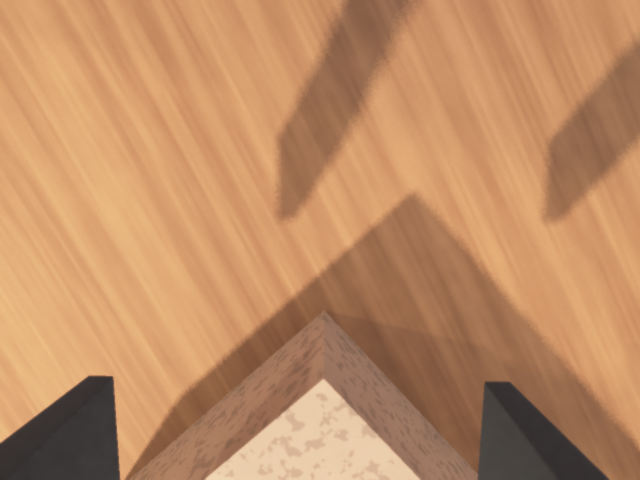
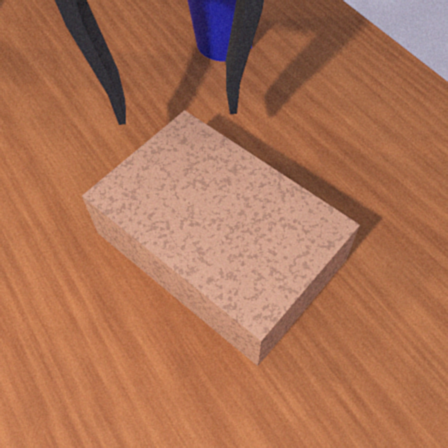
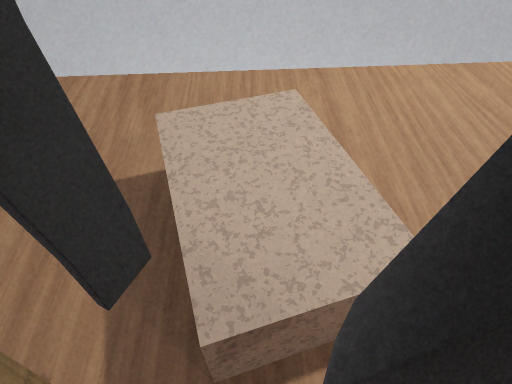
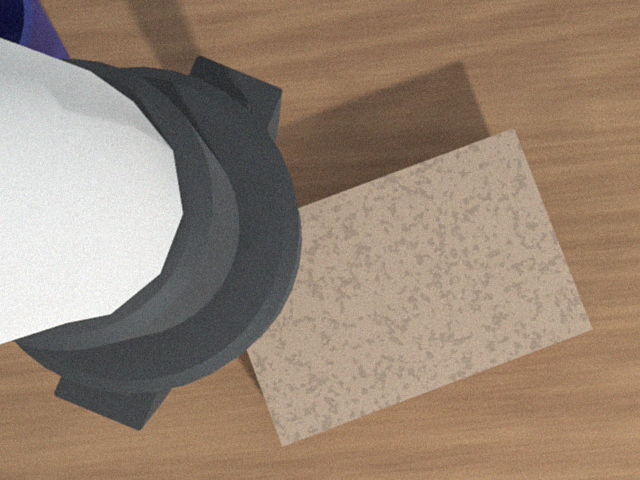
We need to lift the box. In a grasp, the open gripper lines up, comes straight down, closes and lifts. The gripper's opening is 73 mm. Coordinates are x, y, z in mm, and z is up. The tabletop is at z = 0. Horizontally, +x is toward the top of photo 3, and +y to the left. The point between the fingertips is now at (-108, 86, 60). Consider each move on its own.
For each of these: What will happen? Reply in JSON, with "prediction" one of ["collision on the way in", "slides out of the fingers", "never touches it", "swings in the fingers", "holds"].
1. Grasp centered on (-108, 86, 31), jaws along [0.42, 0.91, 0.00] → {"prediction": "slides out of the fingers"}
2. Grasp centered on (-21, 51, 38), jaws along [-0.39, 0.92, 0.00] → {"prediction": "collision on the way in"}
